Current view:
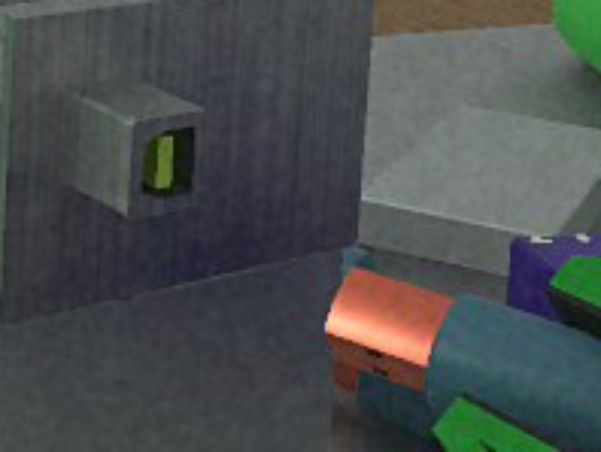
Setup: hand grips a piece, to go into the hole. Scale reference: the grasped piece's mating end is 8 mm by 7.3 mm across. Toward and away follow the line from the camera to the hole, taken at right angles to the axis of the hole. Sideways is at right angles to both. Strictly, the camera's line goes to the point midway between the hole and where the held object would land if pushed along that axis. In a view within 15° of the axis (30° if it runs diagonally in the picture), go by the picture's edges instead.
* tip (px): [342, 315]
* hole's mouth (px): [168, 164]
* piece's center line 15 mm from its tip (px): [476, 361]
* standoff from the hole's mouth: 39.6 mm
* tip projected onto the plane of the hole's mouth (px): [122, 194]
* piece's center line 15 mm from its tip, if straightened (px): [445, 371]
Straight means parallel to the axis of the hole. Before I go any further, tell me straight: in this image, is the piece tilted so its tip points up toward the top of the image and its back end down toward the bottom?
No
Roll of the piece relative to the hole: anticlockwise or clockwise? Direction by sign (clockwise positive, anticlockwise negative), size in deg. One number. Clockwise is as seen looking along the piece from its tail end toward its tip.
-38
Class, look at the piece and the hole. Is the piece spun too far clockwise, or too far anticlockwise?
anticlockwise
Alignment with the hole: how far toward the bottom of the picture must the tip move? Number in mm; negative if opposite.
-5.9
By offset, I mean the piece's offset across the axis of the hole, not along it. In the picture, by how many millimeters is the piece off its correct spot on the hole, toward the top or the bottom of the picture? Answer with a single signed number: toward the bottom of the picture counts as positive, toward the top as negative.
+5.9 mm
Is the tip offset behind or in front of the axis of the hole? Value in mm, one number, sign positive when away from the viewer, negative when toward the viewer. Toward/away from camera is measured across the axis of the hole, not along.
-4.5
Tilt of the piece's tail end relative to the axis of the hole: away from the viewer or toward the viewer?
away
